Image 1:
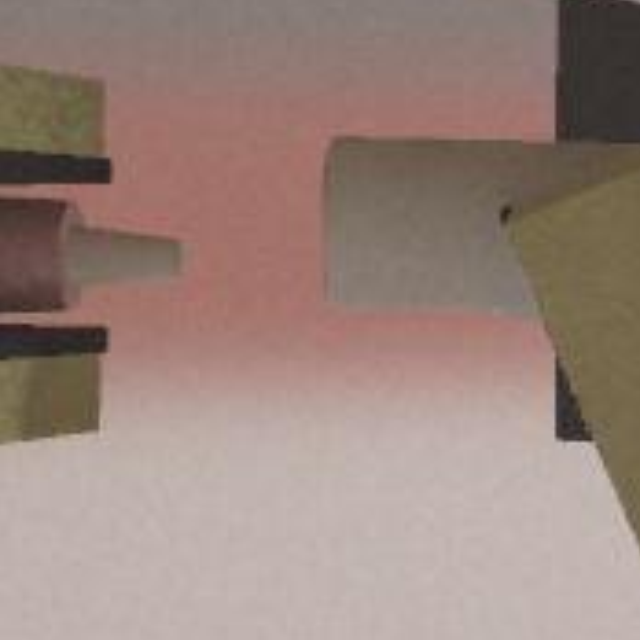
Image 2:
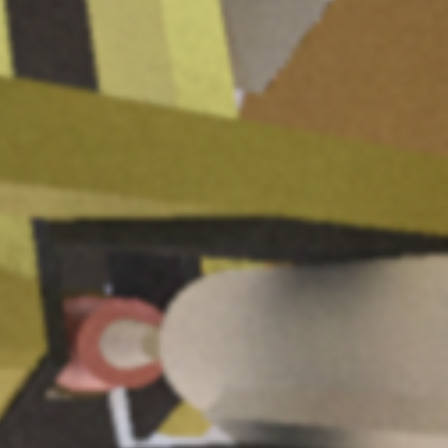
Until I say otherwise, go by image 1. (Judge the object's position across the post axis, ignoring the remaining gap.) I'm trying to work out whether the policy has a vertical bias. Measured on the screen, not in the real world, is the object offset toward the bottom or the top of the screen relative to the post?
Top
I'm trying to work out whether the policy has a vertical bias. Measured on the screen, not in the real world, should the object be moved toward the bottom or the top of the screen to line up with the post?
Bottom
